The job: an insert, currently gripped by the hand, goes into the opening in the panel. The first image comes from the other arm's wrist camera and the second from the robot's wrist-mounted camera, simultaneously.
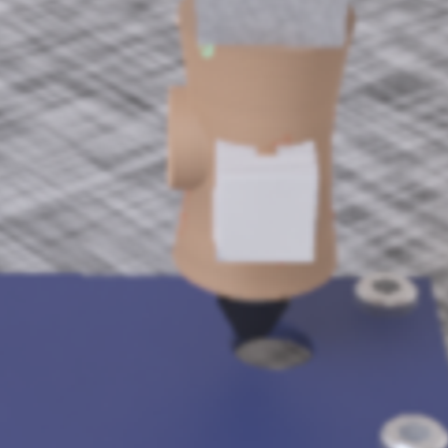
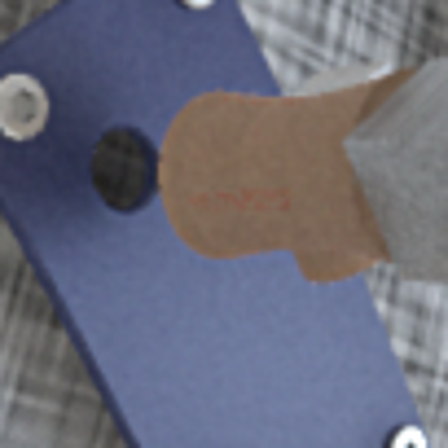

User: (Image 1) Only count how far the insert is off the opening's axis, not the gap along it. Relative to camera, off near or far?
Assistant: Near

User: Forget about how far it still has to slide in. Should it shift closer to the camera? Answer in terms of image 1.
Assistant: No

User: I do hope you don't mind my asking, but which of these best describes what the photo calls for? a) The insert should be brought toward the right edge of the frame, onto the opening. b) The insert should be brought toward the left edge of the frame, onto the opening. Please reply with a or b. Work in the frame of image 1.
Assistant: a

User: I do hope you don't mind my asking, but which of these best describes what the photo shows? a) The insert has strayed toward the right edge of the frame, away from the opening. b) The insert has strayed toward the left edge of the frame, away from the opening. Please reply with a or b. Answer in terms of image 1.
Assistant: b
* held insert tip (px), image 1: x=251, y=330
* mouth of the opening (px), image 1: x=273, y=344
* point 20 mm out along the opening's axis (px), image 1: x=283, y=163
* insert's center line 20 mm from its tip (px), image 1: x=260, y=146
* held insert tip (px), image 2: x=169, y=177
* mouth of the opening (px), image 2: x=126, y=169
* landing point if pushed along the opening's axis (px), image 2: x=151, y=178
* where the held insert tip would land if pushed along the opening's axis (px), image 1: x=250, y=356

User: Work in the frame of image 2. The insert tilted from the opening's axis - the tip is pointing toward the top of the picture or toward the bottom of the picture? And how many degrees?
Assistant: 0.0°

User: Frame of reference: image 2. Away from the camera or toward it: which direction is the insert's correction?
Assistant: Toward the camera.

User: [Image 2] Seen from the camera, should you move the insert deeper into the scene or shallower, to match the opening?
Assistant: Shallower
